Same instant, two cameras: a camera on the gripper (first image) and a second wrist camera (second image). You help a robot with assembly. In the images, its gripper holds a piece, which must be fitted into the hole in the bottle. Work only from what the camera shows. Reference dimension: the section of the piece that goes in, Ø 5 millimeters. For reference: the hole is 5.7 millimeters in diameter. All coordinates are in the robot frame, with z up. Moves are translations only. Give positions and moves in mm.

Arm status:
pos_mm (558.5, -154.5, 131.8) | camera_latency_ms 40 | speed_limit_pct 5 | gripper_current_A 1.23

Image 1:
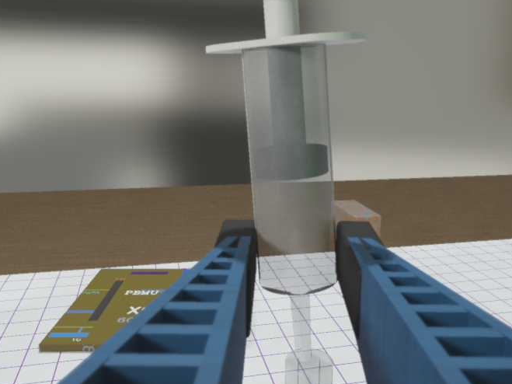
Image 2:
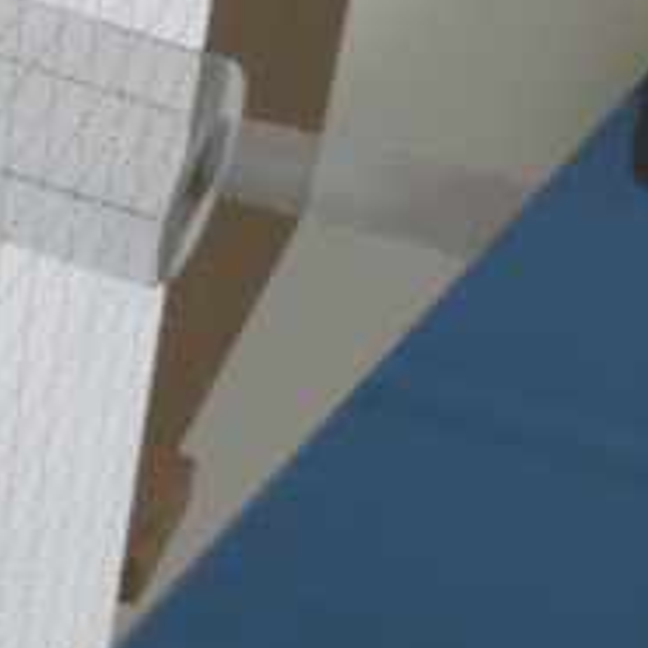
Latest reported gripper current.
1.23 A

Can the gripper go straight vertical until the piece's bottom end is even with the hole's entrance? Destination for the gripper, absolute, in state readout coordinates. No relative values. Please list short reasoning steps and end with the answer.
Now at (558.5, -154.5, 131.8)
Move by (0.0, 0.0, -0.3)
x: 558.5 + 0.0 = 558.5
y: -154.5 + 0.0 = -154.5
z: 131.8 - 0.3 = 131.5
So: (558.5, -154.5, 131.5)
